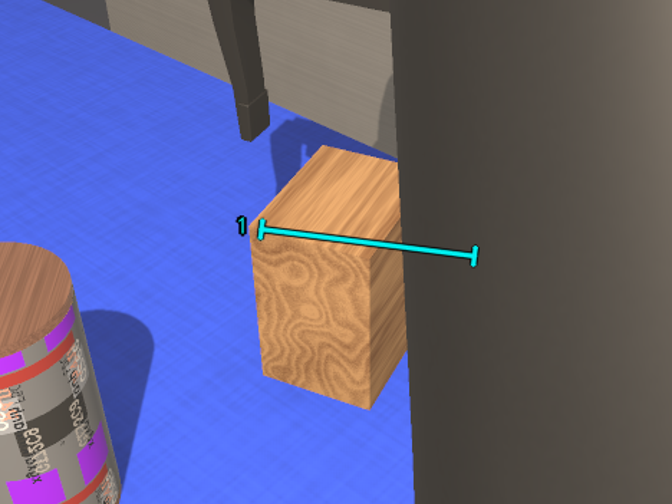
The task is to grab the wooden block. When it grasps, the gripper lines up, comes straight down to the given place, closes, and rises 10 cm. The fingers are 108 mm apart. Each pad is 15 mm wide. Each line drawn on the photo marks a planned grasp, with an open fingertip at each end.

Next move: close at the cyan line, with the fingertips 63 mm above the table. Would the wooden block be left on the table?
No
